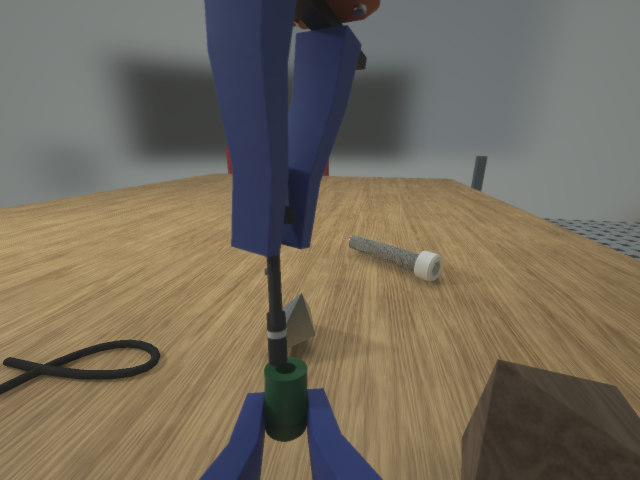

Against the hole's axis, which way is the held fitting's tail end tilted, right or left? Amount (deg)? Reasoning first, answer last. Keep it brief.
Tip at [278, 361]
30 mm back along its center line: [274, 288]
If it were straight, that would be at [277, 289]
The difference has a component of 3.0 px left
At about 2.58 px/mm, that's 3.0 / 2.58 = 1.2 mm
Its tail end leans asin(1.2 / 30) = 2° that way, so its tip points right
Final answer: Left, 2°

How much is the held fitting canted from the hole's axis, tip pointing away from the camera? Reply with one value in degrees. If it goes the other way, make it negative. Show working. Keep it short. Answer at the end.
If it were straight, the held fitting would be seen about 60° from end-on
It's seen about 63° from end-on
Its tail end leans 63 - 60 = 3° away from the camera, so its tip points towards the camera
Final answer: -3

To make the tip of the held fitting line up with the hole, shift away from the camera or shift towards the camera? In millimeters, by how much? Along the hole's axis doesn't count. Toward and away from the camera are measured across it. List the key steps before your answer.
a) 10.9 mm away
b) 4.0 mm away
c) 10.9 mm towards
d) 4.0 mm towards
Tip at [278, 361], hole at [285, 368]
Gap along the axis ≈ 0.7 mm
Pushed straight in, it lands at [278, 363]
Its miss has a component of 5.5 px away from the camera
Scale that way ≈ 1.39 px/mm
Offset = 5.5 / 1.39 = 4.0 mm
Final answer: d

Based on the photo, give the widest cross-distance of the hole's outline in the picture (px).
20 px

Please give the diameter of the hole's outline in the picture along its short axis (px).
11 px

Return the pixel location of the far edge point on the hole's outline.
[285, 362]

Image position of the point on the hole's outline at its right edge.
[295, 367]

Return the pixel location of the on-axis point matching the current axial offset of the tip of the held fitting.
[285, 366]

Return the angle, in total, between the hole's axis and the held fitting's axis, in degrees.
3°
